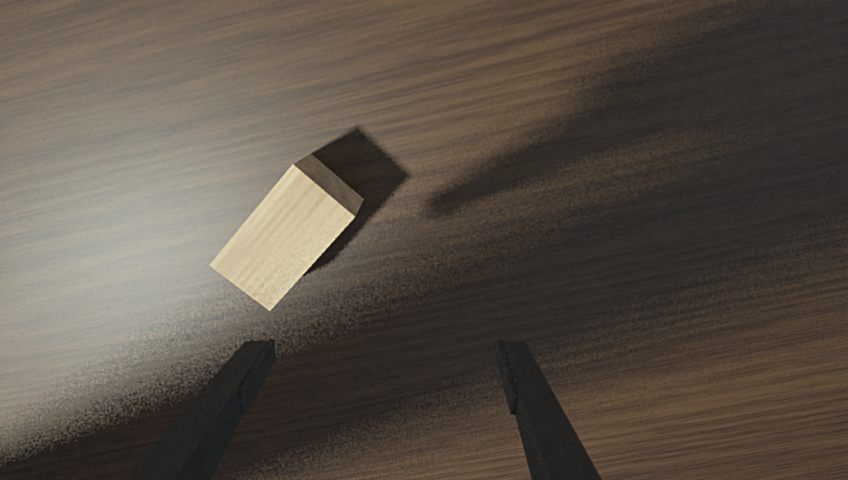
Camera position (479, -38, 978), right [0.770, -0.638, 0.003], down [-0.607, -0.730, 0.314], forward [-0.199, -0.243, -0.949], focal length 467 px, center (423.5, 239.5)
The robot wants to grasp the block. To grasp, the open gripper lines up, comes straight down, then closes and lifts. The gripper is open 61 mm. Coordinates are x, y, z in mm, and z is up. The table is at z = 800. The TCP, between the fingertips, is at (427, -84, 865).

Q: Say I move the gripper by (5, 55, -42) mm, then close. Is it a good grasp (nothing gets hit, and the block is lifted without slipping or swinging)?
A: No.

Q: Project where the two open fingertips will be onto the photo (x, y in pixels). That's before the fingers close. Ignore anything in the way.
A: (204, 159) and (389, 159)

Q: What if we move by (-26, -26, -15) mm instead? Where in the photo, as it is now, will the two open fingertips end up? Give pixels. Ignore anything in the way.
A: (289, 420) and (473, 421)

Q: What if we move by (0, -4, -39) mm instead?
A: (315, 298) and (486, 298)
